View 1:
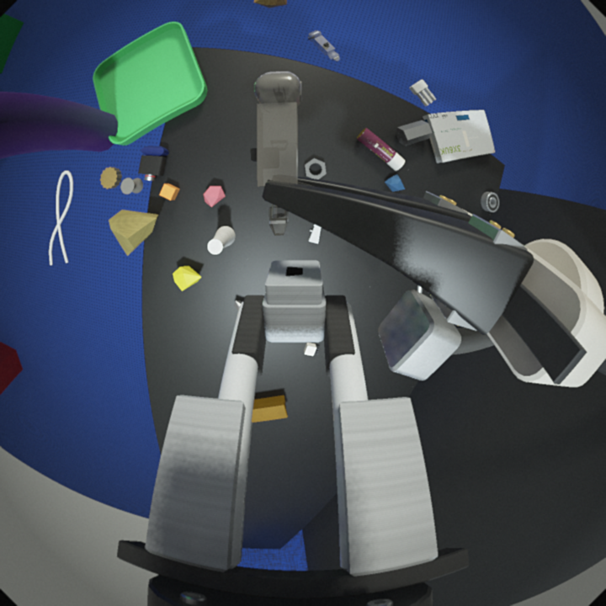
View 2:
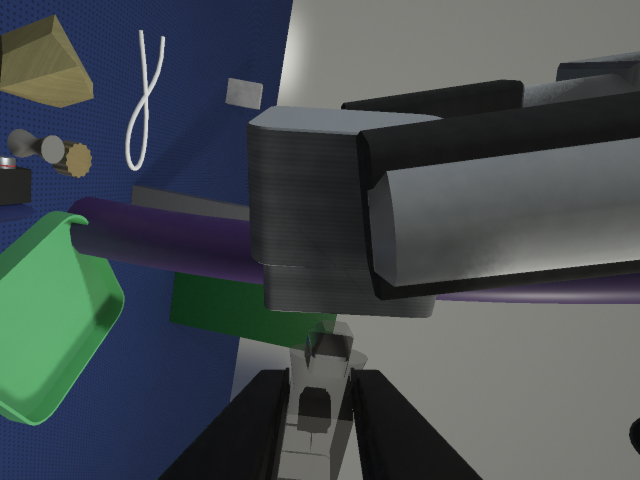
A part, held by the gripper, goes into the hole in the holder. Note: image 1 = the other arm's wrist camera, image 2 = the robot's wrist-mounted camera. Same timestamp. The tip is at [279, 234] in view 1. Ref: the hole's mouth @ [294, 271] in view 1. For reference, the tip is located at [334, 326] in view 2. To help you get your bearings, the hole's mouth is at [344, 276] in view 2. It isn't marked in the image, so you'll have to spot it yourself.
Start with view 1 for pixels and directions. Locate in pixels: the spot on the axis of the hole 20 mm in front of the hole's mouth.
[293, 219]
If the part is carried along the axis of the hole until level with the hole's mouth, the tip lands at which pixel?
[280, 270]
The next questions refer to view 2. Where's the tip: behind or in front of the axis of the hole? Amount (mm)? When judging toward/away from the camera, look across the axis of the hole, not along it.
5.2 mm behind
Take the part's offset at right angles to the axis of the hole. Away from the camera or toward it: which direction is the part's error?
Away from the camera.
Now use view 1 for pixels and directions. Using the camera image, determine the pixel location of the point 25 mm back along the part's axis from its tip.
[278, 165]
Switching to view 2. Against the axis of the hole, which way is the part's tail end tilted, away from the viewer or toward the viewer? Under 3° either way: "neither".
neither
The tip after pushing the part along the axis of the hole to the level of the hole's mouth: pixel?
[340, 260]
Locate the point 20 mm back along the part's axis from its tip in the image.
[319, 398]
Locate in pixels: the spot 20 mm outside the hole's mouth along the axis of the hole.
[335, 369]
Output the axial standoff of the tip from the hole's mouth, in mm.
14.4
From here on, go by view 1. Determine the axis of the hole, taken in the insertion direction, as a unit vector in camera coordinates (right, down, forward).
[0.00, 0.86, 0.51]
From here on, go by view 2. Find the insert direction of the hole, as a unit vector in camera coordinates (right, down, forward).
[0.06, -0.90, -0.44]
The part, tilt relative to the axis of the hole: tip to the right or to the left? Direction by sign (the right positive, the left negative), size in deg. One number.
5
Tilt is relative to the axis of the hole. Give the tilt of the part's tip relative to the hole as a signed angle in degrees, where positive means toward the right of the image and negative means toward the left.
+5°
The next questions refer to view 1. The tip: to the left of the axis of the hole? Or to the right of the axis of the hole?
Left
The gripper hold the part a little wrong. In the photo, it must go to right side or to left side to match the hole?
Right side
